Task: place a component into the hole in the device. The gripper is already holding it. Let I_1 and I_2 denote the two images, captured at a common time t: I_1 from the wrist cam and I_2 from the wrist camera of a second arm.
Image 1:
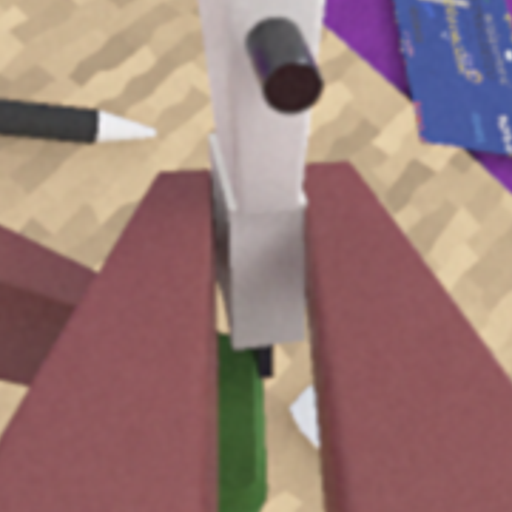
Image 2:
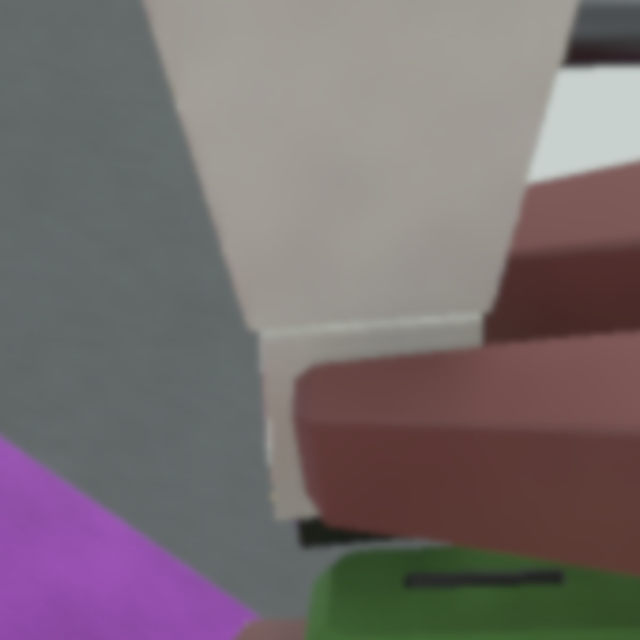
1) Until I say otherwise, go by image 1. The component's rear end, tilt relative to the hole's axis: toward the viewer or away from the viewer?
toward

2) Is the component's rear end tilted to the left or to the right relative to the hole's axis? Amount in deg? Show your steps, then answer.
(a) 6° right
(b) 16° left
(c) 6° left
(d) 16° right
Tip at (258, 347)
30 mm back along its center line: (254, 131)
If it were straight, that would be at (335, 131)
The difference has a component of 76.5 px to the left
At about 9.33 px/mm, that's 76.5 / 9.33 = 8.2 mm
Its rear end leans asin(8.2 / 30) = 16° that way, so its tip points to the right
Final answer: b

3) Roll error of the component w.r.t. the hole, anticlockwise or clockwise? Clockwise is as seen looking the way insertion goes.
anticlockwise

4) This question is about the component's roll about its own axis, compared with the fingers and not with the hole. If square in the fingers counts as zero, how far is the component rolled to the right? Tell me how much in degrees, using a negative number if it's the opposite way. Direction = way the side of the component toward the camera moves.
+8

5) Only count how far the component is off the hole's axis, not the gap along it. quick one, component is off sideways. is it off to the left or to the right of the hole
to the right

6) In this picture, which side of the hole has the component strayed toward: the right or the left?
It has strayed toward the right.

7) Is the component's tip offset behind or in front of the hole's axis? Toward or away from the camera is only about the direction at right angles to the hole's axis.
behind

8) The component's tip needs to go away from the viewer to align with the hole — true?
no
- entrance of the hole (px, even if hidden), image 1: (206, 392)
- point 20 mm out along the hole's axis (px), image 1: (256, 248)
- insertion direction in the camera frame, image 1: [-0.24, 0.81, 0.54]
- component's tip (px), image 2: (371, 535)
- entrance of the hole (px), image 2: (484, 578)
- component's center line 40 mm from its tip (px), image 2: (363, 127)
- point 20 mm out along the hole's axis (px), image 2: (474, 349)
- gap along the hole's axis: 1.1 mm
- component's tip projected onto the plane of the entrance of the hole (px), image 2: (371, 546)
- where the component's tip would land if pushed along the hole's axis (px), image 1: (255, 354)
